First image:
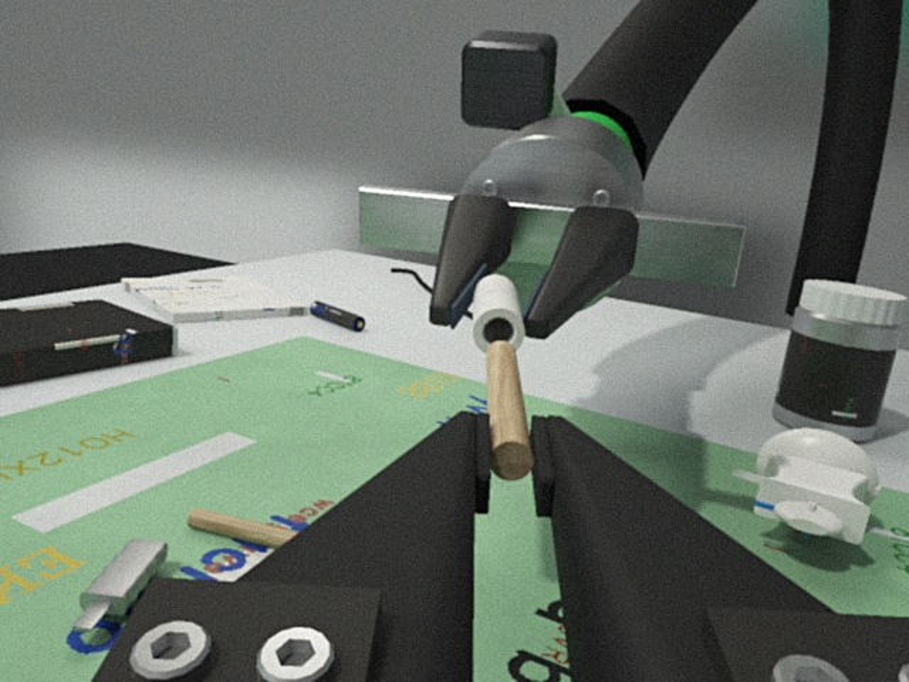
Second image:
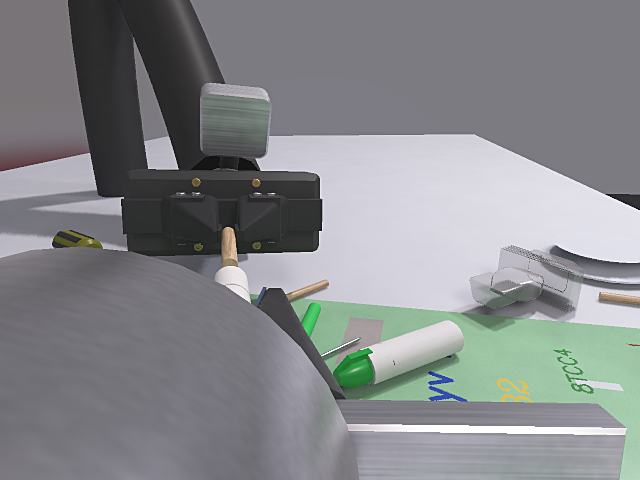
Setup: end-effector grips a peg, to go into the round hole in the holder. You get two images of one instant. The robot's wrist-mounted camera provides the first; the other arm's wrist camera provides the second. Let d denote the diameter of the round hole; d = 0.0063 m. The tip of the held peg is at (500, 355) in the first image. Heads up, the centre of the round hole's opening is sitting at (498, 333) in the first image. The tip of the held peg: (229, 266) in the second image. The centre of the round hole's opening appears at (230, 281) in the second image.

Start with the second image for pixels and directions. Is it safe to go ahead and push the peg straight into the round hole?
Yes. It's lined up and straight, so slide it straight in.
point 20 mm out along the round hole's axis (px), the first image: (501, 364)
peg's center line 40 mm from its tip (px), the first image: (509, 447)
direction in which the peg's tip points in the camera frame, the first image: [0.03, -0.29, 0.96]
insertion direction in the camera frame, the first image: [0.03, -0.29, 0.96]
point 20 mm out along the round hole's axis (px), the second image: (229, 261)
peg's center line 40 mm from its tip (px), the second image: (228, 235)
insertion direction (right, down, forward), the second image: [0.22, 0.28, -0.94]
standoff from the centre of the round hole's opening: 14.8 mm
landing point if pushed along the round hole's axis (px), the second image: (230, 281)
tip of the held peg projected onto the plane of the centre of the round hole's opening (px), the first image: (498, 333)
